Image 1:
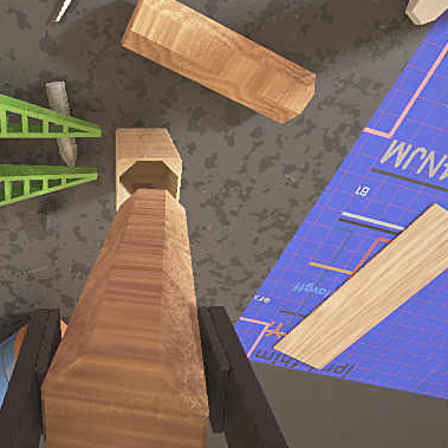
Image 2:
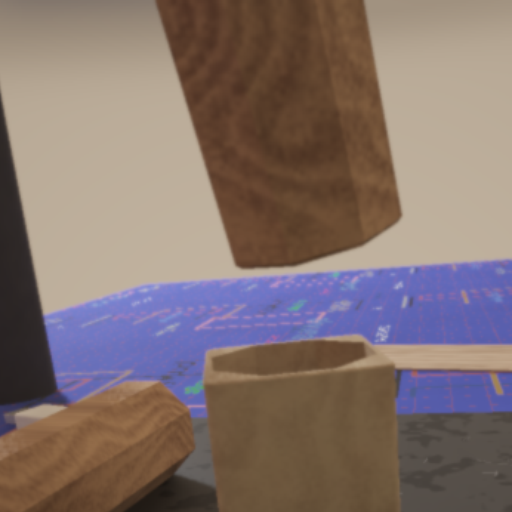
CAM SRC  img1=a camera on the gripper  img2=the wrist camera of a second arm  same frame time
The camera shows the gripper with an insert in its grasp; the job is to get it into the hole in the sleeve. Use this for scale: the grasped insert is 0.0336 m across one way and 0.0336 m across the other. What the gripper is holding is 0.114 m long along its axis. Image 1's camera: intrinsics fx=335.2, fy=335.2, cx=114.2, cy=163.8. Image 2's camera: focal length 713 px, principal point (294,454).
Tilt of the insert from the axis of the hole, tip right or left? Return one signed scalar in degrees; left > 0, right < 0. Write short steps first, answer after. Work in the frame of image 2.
Tip at (314,239)
30 mm back along its center line: (274,76)
If it were straight, that would be at (302,73)
The difference has a component of 27.9 px left
At about 5.42 px/mm, that's 27.9 / 5.42 = 5.1 mm
Its back end leans asin(5.1 / 30) = 10° that way, so its tip points right
Final answer: -10
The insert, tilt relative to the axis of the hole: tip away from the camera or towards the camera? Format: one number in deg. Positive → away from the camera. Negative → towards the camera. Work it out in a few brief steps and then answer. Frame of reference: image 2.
If it were straight, the insert would be seen about 88° from end-on
It's seen about 77° from end-on
Its back end leans 88 - 77 = 11° towards the camera, so its tip points away from the camera
Final answer: 11
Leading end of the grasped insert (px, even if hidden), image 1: (151,219)
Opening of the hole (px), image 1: (148,187)
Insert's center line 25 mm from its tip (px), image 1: (148,239)
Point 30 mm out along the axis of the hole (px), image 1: (154,215)
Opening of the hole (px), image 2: (291,355)
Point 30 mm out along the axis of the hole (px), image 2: (278,206)
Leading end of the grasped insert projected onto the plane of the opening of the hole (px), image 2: (322,352)
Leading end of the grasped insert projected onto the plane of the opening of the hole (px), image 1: (147,197)
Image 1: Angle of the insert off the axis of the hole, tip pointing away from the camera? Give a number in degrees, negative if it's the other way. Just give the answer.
13
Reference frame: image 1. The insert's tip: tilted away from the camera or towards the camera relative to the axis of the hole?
Away
